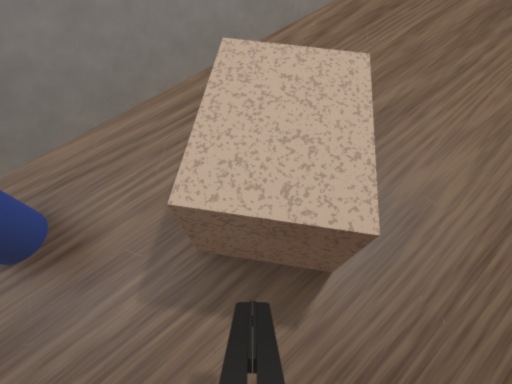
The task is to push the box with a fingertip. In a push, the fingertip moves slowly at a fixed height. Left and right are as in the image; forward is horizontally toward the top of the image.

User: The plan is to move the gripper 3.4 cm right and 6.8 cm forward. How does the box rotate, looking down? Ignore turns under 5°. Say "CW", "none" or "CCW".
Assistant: CCW
